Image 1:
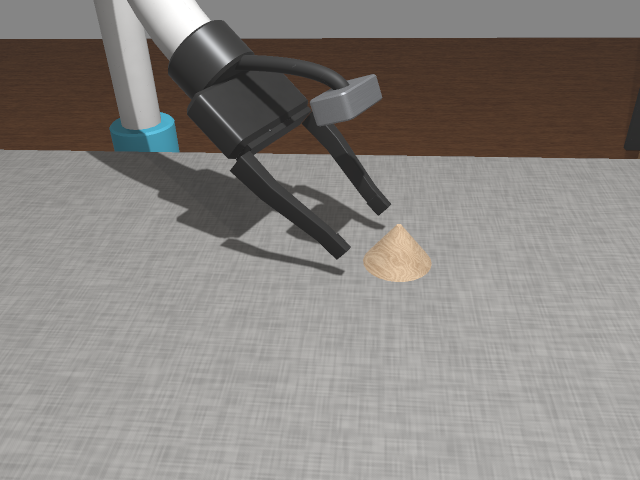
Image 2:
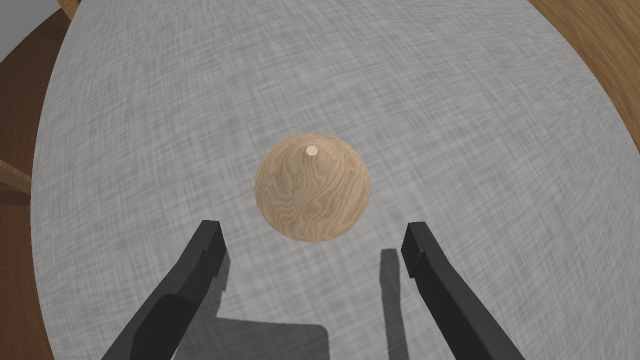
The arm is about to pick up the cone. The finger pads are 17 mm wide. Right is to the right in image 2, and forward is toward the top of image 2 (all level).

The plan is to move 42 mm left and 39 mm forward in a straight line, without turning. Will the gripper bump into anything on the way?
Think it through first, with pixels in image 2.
Path of the gripper's tip: (313, 238) to (229, 156)
Height above the table: 26 mm to 26 mm
After 40 mm, a finger hits the cone at (338, 195).
Answer: Yes.
